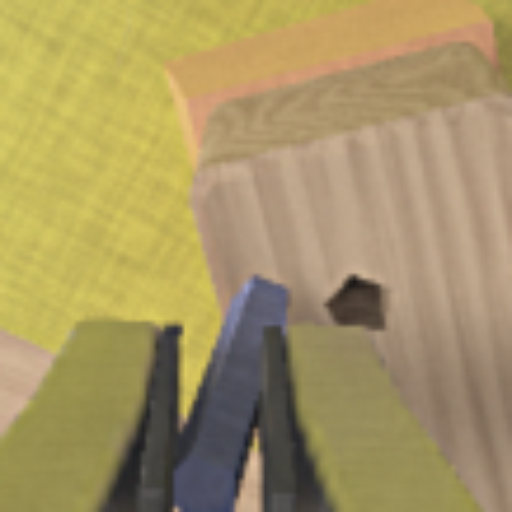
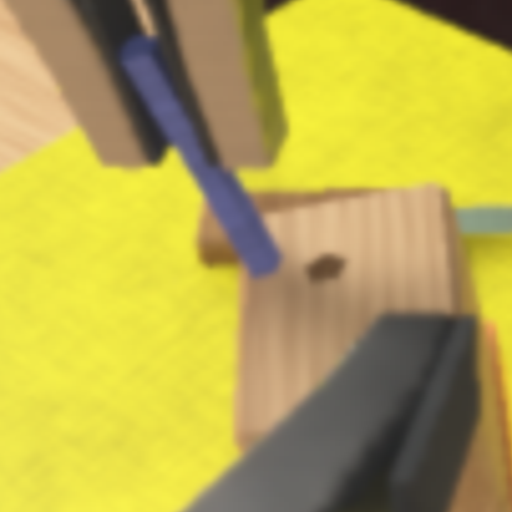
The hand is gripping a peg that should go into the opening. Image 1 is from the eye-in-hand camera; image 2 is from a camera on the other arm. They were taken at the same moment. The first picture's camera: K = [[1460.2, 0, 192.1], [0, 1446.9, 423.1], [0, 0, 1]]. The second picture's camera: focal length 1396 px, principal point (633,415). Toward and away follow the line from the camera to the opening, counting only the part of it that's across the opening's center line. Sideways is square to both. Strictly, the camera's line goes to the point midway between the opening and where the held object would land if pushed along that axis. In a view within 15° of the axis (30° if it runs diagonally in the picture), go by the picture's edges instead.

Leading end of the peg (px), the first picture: (262,303)
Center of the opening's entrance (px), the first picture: (359,307)
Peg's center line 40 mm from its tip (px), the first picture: (214,450)
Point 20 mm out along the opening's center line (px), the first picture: (369,367)
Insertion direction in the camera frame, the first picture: [0.05, -0.40, 0.92]
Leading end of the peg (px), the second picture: (264,264)
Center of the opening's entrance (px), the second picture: (325,267)
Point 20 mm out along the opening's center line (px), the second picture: (293,181)
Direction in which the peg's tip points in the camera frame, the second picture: [0.22, 0.63, 0.75]
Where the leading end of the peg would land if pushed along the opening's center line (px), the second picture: (265,266)
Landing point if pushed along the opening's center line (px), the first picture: (262,301)
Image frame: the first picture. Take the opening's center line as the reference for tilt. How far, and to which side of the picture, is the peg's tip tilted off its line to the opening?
6° to the right
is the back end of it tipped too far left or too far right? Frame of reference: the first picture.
left
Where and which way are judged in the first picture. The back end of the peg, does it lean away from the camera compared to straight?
Yes
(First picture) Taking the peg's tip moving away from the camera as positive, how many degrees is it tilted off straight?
-2°
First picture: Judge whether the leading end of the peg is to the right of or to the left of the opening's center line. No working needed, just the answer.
Left
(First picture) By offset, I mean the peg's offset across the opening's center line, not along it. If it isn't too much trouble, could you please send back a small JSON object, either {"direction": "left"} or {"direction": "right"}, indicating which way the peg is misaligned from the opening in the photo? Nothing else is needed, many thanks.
{"direction": "left"}
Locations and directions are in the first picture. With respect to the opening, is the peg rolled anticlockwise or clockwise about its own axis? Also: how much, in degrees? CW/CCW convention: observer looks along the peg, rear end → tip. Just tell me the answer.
0 degrees
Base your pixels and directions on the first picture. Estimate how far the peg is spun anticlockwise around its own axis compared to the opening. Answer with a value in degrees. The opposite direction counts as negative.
0
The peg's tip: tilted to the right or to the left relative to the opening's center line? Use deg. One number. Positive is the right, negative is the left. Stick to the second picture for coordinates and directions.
6
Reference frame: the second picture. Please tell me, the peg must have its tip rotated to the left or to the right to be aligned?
To the left.
